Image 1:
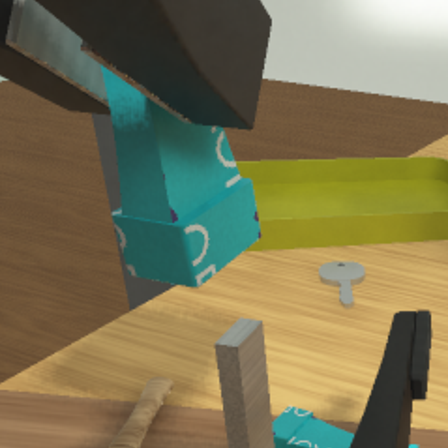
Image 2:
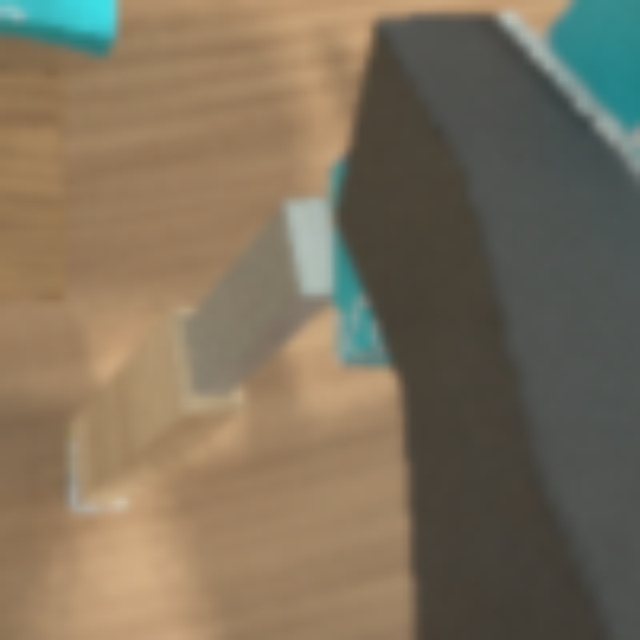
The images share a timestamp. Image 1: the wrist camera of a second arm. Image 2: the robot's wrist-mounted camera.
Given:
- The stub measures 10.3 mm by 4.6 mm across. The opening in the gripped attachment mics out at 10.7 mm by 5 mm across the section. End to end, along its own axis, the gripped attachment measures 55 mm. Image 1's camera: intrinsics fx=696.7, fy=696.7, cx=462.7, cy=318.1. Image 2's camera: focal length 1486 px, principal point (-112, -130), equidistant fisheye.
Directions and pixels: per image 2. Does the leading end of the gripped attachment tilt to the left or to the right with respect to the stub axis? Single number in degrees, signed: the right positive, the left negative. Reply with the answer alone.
1
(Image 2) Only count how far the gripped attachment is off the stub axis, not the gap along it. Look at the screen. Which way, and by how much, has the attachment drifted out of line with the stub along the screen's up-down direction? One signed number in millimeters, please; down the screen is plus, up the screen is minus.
+9.2 mm
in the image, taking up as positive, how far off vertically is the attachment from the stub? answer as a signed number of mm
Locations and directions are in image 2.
-9.2 mm
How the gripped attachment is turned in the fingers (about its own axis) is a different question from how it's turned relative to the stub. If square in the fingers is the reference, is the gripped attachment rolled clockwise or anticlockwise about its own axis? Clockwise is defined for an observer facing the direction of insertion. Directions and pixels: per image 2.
Clockwise
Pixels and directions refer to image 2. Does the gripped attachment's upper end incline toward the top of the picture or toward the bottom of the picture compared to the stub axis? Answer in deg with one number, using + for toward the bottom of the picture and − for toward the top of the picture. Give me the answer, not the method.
6
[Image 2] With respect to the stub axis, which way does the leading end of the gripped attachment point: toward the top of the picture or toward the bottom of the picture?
Up
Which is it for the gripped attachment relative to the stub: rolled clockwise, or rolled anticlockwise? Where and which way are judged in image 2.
Clockwise
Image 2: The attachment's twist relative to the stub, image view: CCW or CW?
CW
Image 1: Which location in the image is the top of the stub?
(239, 331)
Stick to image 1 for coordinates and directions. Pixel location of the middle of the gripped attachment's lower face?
(198, 255)
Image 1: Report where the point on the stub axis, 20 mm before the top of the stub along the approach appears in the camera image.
(227, 232)
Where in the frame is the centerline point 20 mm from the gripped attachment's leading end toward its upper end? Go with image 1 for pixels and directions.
(171, 136)
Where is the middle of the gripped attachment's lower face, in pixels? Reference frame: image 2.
(400, 265)
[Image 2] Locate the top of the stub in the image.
(314, 246)
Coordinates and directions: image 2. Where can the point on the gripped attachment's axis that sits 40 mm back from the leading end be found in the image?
(622, 105)
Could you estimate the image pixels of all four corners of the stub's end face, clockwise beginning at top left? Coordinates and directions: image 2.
(285, 201), (325, 198), (343, 291), (302, 295)
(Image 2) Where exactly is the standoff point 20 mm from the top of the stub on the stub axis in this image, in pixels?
(387, 167)
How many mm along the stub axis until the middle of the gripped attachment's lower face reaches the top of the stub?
19.4 mm
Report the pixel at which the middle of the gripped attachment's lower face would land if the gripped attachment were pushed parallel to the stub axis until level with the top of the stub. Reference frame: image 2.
(325, 332)
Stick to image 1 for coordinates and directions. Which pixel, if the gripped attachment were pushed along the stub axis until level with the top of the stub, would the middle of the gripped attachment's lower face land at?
(212, 356)
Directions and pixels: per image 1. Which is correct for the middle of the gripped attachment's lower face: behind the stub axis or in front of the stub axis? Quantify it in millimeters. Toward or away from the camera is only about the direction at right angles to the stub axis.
In front, 7.7 mm
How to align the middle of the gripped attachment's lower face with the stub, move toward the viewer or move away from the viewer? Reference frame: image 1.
Away
